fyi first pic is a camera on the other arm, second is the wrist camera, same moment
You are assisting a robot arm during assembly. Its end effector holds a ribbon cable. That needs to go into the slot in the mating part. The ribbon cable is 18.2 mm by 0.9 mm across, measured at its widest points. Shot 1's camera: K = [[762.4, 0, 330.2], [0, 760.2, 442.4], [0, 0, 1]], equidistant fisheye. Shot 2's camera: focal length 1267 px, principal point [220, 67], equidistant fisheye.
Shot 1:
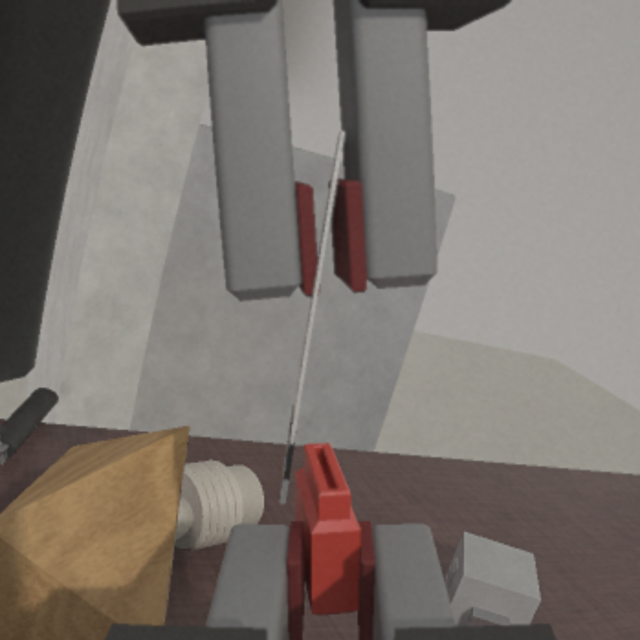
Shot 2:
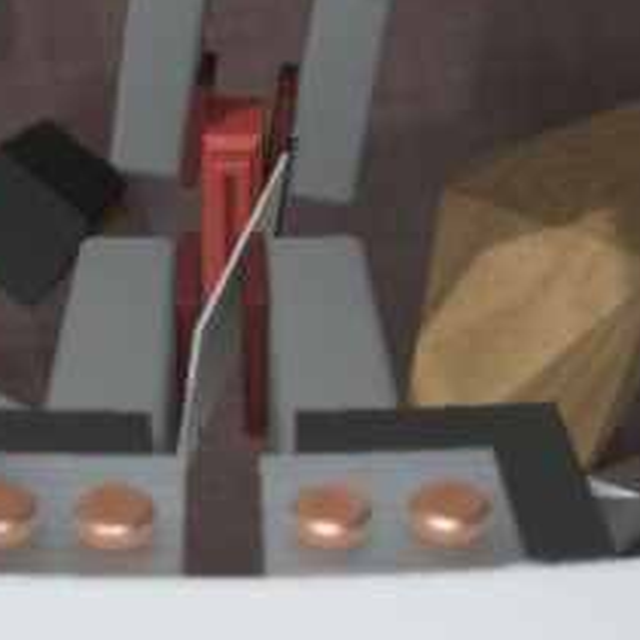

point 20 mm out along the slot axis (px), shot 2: [221, 310]
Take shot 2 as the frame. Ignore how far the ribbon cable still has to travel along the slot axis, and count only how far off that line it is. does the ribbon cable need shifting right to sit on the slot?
no
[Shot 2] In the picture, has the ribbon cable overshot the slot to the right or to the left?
It has overshot to the right.
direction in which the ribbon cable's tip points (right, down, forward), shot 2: [0.22, -0.29, 0.93]
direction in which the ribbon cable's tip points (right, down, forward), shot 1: [-0.16, 0.92, 0.36]
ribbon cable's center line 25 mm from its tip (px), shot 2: [251, 270]
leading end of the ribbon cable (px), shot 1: [285, 479]
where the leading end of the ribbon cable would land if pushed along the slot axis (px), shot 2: [288, 184]
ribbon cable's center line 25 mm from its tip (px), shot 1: [308, 332]
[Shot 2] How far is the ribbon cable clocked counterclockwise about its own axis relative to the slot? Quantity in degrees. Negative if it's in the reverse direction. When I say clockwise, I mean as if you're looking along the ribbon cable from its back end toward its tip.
-7.8
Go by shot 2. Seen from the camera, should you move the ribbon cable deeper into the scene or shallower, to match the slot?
Deeper
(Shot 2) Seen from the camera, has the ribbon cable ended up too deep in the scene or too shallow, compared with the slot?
Too shallow
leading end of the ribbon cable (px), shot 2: [288, 188]
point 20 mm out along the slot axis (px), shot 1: [325, 356]
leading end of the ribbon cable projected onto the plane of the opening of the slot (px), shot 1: [285, 488]
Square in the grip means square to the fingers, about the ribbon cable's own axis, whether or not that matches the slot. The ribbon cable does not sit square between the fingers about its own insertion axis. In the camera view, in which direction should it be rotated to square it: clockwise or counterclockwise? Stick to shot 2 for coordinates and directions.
Counterclockwise
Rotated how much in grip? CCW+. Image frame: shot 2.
-7.9°
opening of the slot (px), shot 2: [230, 239]
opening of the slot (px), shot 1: [325, 465]
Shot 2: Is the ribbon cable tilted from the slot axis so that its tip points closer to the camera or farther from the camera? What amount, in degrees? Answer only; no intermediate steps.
0.4° farther
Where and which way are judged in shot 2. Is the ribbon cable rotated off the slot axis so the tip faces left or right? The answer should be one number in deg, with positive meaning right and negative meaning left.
9.1
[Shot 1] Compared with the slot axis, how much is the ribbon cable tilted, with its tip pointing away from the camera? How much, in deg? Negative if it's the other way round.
-0.1
